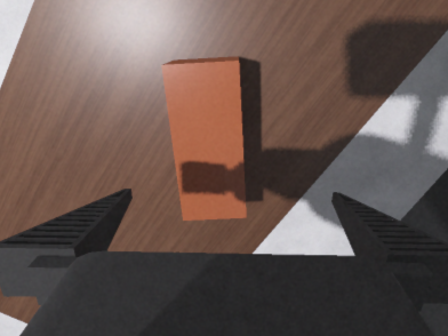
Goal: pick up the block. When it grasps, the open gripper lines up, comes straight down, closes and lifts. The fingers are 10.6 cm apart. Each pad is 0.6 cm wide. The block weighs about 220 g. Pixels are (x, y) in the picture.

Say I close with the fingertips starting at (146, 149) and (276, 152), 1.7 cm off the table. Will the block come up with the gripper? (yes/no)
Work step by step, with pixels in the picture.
Way in: clear.
The fingers overlap it by 2.4 cm from their tips.
Width at the pads: 5.1 cm
Once gripped, the pads press on it head-on.
Weight: about 220 g
Center of mass: (210, 139), 1.1 cm horizontally from the middle of where it's gripped
The pads can hold that.
Answer: yes
